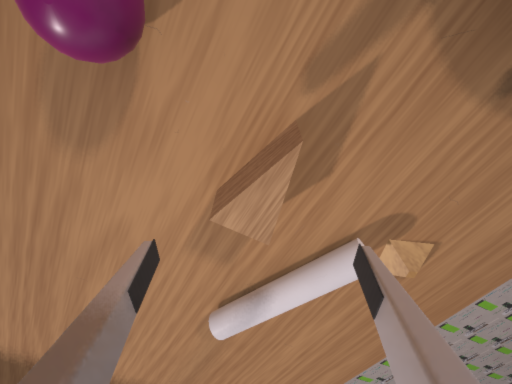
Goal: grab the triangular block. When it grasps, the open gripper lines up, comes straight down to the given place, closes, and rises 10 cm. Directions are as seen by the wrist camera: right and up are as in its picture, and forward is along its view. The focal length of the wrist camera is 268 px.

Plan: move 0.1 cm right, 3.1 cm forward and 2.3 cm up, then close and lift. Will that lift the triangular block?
Yes.
